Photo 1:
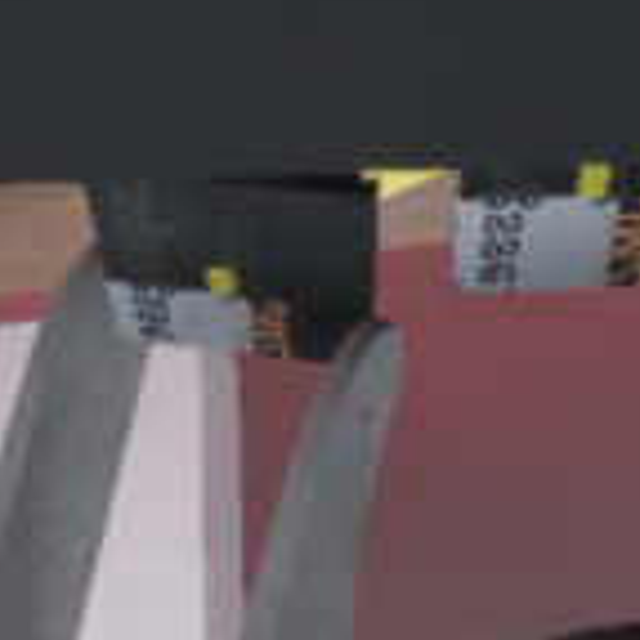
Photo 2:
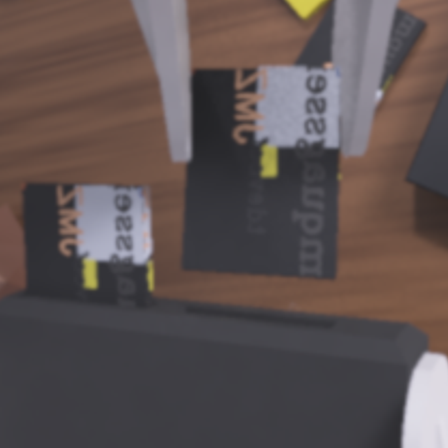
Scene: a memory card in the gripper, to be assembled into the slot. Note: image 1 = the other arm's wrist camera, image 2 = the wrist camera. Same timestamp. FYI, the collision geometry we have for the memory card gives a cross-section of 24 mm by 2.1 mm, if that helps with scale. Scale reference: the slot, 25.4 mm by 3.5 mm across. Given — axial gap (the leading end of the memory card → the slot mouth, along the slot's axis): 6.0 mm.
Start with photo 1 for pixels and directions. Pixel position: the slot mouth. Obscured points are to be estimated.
(225, 139)
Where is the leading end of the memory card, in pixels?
(229, 171)
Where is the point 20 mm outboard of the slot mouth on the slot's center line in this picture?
(237, 296)
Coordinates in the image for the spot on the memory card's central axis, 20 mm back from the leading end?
(240, 286)
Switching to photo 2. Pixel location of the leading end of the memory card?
(257, 274)
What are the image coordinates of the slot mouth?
(253, 316)
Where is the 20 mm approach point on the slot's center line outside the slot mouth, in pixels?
(249, 185)
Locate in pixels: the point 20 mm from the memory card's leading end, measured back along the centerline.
(262, 144)
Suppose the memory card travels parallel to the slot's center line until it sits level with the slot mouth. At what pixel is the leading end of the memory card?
(258, 313)
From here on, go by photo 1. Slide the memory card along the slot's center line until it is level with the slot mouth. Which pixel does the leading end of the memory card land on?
(225, 120)
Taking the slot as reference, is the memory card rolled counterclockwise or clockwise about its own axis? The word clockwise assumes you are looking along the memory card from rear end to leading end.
Counterclockwise
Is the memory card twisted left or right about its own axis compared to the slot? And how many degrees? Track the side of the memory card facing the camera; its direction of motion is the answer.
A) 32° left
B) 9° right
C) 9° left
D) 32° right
C
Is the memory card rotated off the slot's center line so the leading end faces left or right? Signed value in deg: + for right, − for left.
-1
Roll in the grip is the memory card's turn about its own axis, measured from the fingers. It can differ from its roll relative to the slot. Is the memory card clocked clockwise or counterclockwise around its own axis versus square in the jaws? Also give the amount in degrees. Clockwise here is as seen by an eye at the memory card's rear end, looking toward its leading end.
16° clockwise
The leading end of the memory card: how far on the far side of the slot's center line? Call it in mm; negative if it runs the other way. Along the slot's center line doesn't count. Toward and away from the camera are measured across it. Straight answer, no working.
1.9
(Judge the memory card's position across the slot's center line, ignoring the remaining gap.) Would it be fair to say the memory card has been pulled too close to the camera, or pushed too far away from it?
pushed
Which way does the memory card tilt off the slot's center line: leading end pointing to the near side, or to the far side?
Near side
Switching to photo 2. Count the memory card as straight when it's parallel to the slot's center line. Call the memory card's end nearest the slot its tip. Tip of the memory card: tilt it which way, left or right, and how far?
4° to the right
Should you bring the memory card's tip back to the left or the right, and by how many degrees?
The right, 4°
